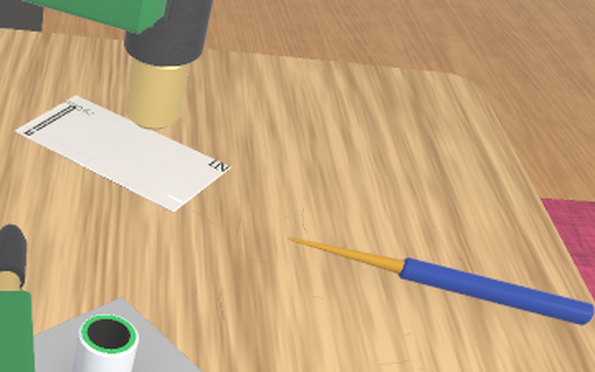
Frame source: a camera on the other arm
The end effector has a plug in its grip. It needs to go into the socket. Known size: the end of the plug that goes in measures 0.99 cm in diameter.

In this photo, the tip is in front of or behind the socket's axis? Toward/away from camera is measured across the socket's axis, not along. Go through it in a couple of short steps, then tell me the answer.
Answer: Tip at (151, 118), socket at (108, 333)
Gap along the axis ≈ 54.0 mm
Pushed straight in, it lands at (110, 331)
Its miss has a component of 2.6 px away from the viewer
Scale that way ≈ 2.97 px/mm
Offset = 2.6 / 2.97 = 0.9 mm
Final answer: behind
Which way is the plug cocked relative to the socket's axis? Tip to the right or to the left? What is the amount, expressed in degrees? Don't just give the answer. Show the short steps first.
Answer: Tip at (151, 118)
10 mm back along its center line: (159, 67)
If it were straight, that would be at (162, 64)
The difference has a component of 1.7 px to the left
At about 5.86 px/mm, that's 1.7 / 5.86 = 0.3 mm
Its rear end leans asin(0.3 / 10) = 2° that way, so its tip points to the right
Final answer: right, 2°
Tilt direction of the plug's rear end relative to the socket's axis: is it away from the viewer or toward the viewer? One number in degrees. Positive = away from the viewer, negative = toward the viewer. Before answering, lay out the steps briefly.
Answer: If it were straight, the plug would be seen about 61° from end-on
It's seen about 56° from end-on
Its rear end leans 61 - 56 = 5° toward the viewer, so its tip points away from the viewer
Final answer: -5
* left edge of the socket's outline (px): (87, 329)
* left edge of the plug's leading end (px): (132, 116)
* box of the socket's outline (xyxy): [87, 318, 130, 349]
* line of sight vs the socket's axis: 46°
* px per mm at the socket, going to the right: 4.3
